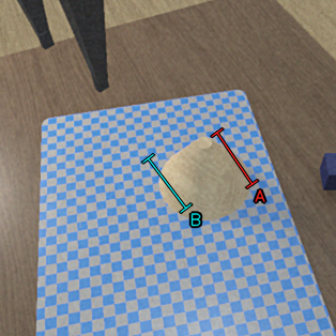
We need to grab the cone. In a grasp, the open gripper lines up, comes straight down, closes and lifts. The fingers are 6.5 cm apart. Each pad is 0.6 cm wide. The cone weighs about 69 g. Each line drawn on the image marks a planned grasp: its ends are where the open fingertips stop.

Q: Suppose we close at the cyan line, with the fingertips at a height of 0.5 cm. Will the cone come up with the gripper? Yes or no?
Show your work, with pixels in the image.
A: Open fingertips: [148, 158] and [185, 208]
Way in: a finger hits the cone at [190, 201].
Answer: No
